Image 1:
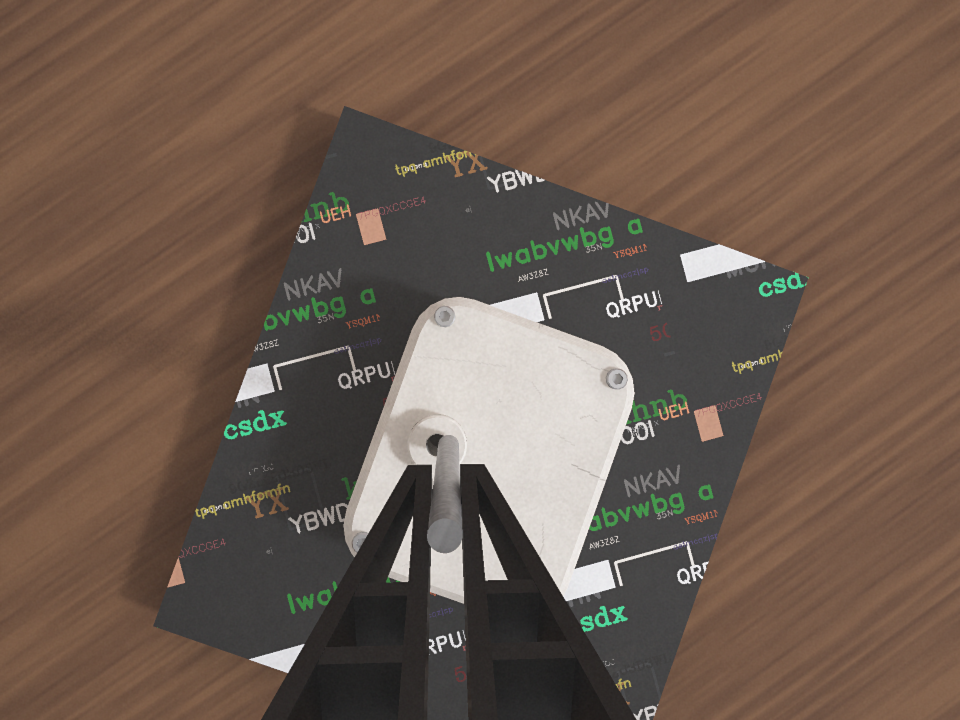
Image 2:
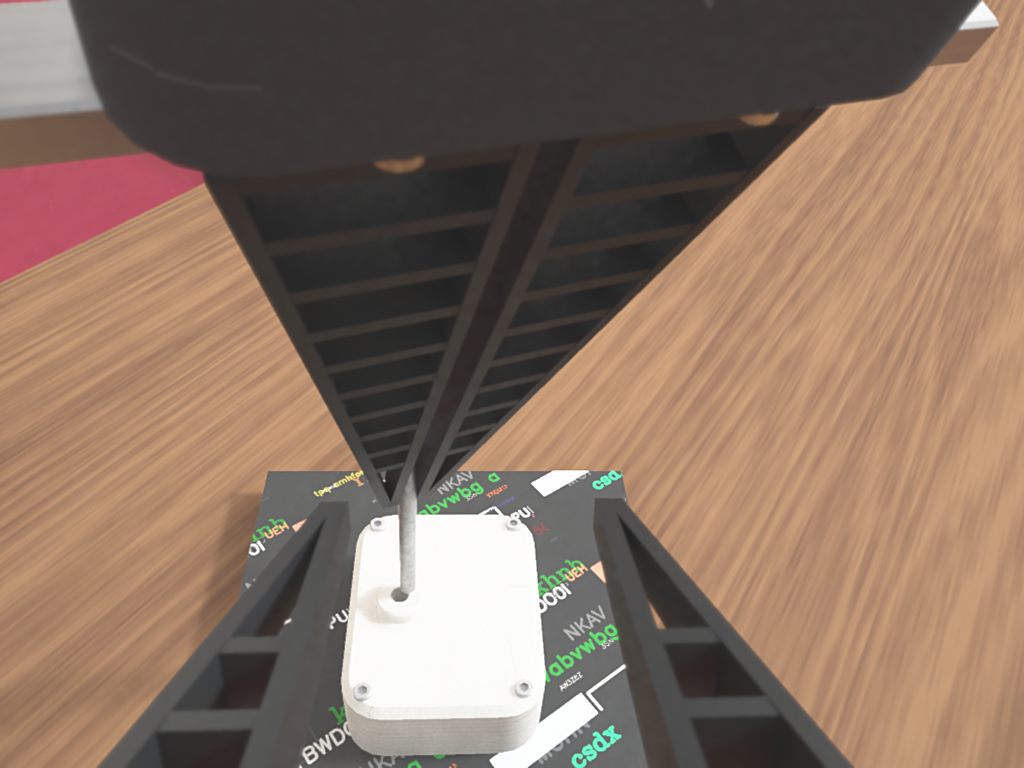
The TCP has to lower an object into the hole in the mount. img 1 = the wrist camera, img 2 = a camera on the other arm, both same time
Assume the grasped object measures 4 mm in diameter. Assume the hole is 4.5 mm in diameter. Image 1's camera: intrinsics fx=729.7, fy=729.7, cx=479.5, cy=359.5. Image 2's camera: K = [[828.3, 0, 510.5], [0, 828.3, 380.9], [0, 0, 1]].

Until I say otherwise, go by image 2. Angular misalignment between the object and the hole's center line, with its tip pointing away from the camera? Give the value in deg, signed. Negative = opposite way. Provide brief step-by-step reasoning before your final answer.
If it were straight, the object would be seen about 35° from end-on
It's seen about 31° from end-on
Its rear end leans 35 - 31 = 4° nearer to the camera, so its tip points further from the camera
=> 4
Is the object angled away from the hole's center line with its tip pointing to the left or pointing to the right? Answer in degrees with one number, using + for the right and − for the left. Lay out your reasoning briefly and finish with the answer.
Tip at (408, 586)
30 mm back along its center line: (407, 514)
If it were straight, that would be at (404, 507)
The difference has a component of 2.7 px to the right
At about 4.51 px/mm, that's 2.7 / 4.51 = 0.6 mm
Its rear end leans asin(0.6 / 30) = 1° that way, so its tip points to the left
=> -1
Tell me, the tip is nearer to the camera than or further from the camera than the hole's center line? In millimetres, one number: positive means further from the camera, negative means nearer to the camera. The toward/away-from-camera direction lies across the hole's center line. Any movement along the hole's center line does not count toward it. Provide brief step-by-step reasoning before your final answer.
Tip at (408, 586), hole at (399, 594)
Gap along the axis ≈ 2.0 mm
Pushed straight in, it lands at (408, 590)
Its miss has a component of 2.8 px further from the camera
Scale that way ≈ 3.4 px/mm
Offset = 2.8 / 3.4 = 0.8 mm
=> 0.8
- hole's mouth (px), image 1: (437, 445)
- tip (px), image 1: (448, 445)
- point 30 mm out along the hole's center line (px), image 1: (432, 466)
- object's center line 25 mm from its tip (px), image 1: (447, 472)
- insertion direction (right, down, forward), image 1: [-0.03, 0.01, 1.00]
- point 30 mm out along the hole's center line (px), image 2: (395, 517)
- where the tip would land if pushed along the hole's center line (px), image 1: (448, 443)
